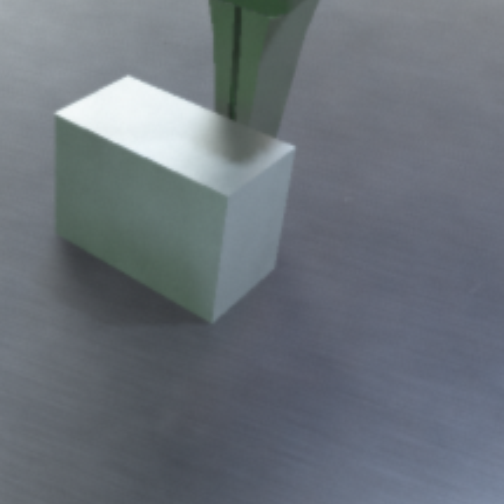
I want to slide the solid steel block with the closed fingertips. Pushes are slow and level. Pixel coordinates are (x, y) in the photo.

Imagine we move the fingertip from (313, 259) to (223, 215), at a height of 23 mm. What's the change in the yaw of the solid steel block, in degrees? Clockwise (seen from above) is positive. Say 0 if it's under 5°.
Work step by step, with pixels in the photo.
In the photo, it goes mostly left.
The center of mass is at (167, 192). Projected to the push's height, it's at (168, 188).
The push's line passes through the center of mass.
Pushing left, through the center of mass, slides it with almost no turn.
Answer: 0
